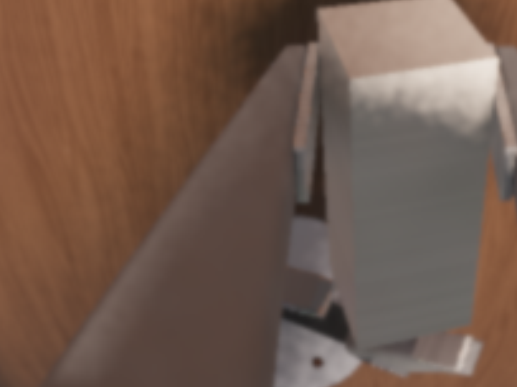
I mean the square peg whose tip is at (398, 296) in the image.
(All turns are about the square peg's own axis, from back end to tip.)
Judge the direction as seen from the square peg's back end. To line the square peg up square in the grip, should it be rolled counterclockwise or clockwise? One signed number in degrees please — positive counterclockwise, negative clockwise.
-15
